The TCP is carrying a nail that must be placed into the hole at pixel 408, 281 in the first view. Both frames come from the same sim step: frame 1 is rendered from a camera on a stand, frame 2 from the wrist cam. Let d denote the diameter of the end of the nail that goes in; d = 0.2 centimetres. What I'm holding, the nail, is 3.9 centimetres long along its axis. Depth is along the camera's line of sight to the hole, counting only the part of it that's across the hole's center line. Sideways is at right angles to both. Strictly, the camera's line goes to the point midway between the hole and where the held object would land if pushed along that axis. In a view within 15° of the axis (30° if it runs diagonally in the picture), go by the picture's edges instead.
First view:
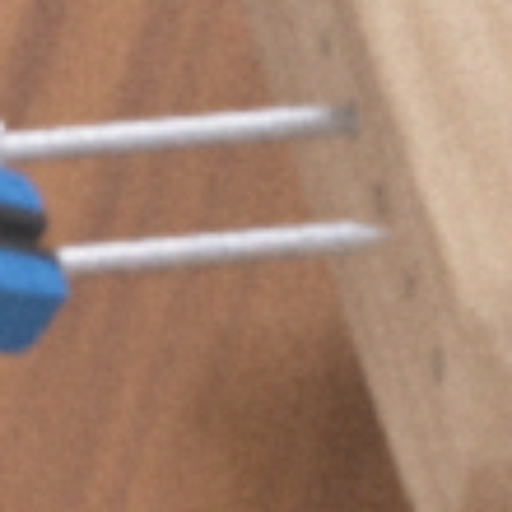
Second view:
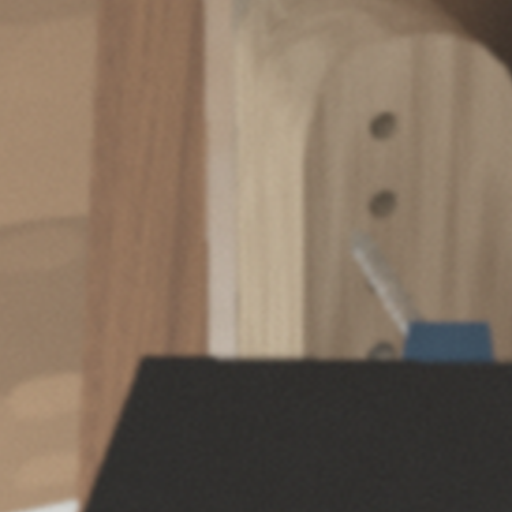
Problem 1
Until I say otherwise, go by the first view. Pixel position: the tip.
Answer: (393, 235)
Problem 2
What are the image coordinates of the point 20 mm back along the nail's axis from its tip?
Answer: (99, 263)
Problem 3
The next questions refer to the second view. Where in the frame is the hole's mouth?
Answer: (383, 204)
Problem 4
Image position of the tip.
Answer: (352, 229)
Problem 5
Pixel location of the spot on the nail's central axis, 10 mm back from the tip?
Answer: (387, 284)
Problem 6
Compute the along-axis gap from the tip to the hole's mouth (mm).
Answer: 1.2 mm
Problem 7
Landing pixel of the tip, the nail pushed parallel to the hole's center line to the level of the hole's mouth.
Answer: (348, 223)
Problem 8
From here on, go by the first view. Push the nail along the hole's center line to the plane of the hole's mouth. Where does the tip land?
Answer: (410, 234)
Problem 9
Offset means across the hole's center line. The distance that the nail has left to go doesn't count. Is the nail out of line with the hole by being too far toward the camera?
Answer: Yes
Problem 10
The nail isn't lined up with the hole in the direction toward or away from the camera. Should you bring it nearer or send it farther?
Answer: Farther
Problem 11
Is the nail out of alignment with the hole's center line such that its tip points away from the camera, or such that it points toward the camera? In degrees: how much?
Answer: 0°
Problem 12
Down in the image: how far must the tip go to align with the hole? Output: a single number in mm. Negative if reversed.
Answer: 3.1
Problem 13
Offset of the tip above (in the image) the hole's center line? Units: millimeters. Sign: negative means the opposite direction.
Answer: 3.1
